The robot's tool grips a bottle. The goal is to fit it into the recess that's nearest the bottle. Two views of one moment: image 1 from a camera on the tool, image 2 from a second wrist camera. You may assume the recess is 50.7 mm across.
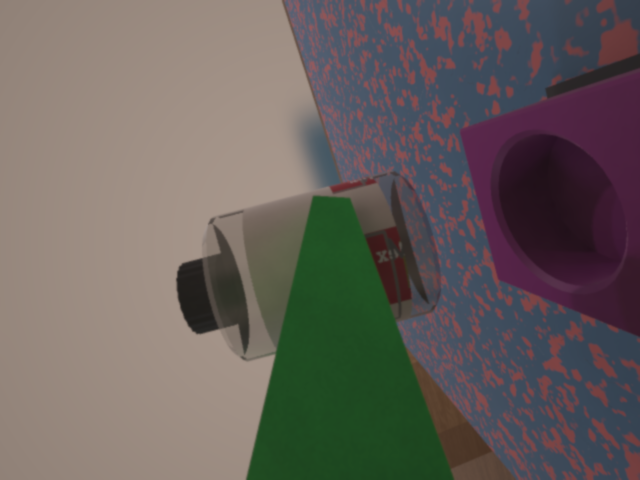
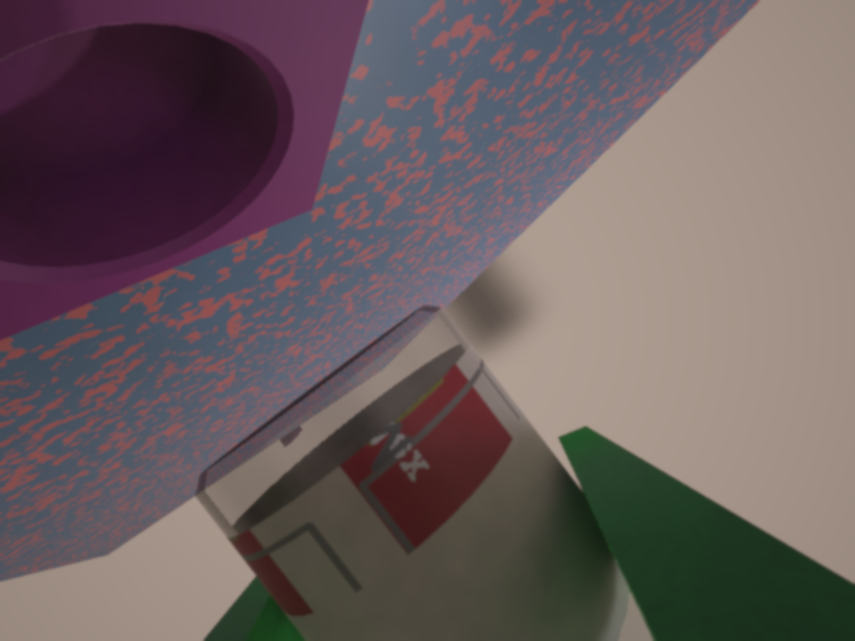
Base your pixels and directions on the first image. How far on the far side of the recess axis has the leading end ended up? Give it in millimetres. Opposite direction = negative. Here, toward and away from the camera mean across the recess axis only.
4.2
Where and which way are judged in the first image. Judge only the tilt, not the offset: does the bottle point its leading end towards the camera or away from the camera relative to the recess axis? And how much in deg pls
2.6 degrees towards
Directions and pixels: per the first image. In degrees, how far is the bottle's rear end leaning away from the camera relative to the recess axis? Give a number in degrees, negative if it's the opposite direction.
2.6
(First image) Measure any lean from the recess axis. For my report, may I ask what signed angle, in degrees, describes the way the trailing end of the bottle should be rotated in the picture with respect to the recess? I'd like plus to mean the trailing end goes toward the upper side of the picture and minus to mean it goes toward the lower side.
-5.6°
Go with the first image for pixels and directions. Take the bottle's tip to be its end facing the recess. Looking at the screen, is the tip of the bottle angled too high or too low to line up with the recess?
Too low
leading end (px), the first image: (412, 240)
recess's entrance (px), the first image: (544, 213)
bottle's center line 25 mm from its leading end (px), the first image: (338, 259)
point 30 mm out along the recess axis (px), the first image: (459, 245)
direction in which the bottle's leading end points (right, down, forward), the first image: [0.97, -0.25, 0.02]
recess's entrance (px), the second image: (142, 178)
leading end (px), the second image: (320, 384)
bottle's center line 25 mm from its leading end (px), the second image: (412, 504)
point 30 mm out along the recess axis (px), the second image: (247, 331)
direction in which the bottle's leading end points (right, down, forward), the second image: [-0.61, -0.80, -0.01]
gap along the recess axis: 42.2 mm
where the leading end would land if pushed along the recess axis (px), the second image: (183, 185)
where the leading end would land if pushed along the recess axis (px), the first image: (527, 197)
